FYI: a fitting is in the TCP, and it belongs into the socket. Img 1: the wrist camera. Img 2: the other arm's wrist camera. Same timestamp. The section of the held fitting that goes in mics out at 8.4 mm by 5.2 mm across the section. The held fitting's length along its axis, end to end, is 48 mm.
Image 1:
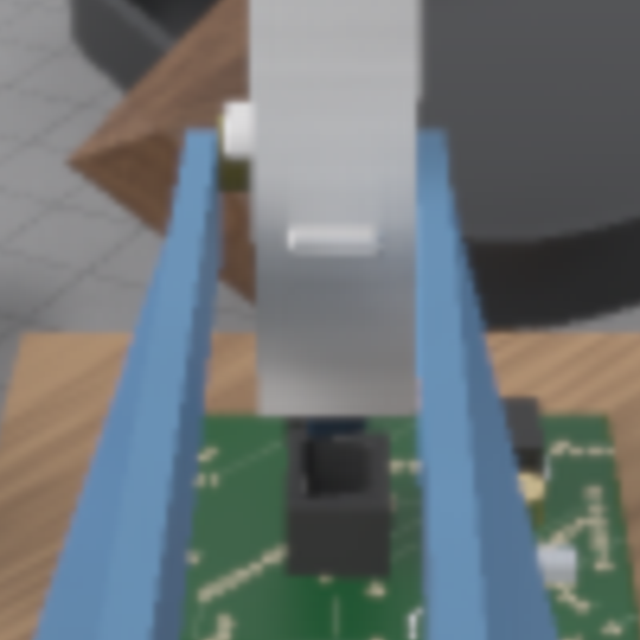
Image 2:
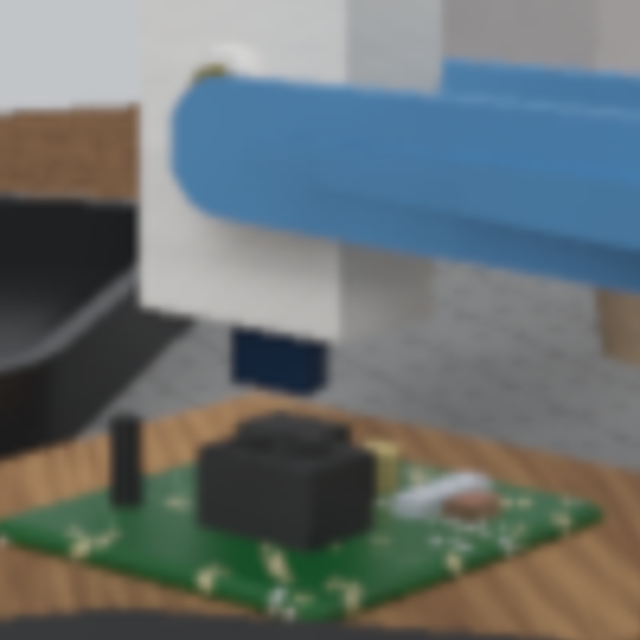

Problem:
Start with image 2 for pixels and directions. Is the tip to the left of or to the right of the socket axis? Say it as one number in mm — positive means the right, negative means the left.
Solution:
-0.3
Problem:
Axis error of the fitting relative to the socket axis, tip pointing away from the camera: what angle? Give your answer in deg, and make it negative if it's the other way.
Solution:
0
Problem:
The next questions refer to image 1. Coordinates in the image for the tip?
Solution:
[338, 413]
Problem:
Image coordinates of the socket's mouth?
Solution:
[338, 466]
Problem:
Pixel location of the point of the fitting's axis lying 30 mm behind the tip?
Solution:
[336, 87]
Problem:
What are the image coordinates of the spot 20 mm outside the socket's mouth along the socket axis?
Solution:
[337, 259]
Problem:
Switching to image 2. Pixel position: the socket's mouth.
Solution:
[286, 445]
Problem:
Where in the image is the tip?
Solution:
[284, 385]
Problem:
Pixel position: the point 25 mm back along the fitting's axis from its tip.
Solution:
[289, 83]
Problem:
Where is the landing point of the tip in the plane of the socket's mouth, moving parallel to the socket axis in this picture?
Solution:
[283, 444]
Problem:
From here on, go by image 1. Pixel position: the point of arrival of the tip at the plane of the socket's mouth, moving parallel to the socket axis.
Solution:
[338, 464]
